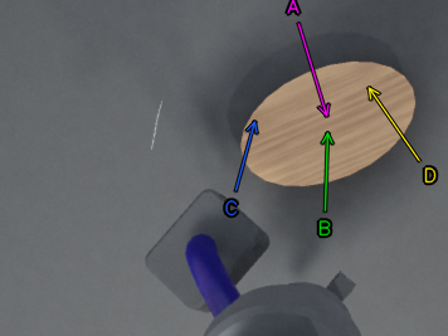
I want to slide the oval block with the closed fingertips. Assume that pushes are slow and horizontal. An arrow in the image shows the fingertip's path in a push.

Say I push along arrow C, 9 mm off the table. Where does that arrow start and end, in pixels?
From (235, 190) to (254, 122)

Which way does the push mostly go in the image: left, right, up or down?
up

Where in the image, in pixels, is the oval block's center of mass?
(328, 123)

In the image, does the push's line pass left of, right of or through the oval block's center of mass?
Left of it

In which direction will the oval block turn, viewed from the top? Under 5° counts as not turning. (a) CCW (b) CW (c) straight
b
